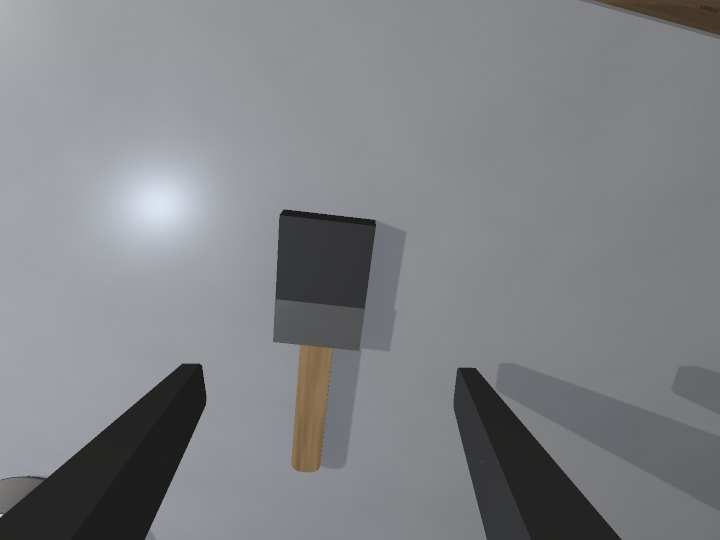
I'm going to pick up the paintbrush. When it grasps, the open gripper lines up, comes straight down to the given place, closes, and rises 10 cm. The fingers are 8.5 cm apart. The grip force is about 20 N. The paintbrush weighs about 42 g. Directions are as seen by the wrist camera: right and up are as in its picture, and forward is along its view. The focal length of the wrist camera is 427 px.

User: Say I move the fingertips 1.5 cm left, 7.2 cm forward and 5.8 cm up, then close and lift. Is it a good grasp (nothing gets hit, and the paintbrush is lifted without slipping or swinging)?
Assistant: Yes.
